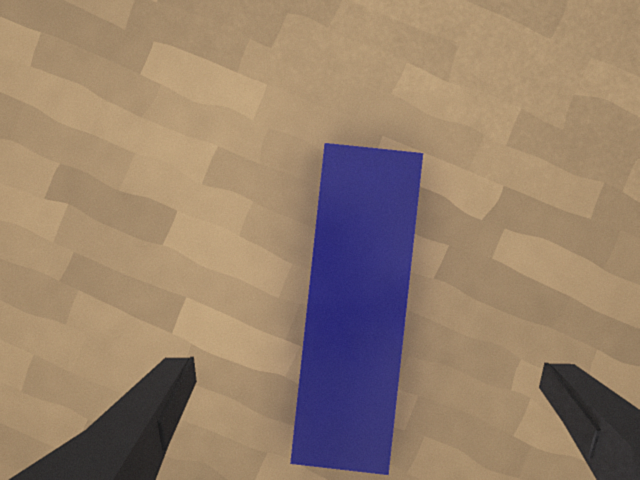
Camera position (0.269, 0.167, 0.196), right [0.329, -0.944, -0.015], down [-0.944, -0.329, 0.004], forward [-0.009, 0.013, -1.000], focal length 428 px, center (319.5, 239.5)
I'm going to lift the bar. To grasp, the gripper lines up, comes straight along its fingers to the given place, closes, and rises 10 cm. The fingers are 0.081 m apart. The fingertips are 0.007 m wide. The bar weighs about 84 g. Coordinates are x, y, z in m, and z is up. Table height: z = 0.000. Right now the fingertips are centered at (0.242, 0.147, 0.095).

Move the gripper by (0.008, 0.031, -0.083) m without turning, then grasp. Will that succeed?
No.

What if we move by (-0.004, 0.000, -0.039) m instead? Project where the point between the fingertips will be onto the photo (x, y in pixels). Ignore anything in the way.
(352, 345)

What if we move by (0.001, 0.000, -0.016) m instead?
(363, 349)
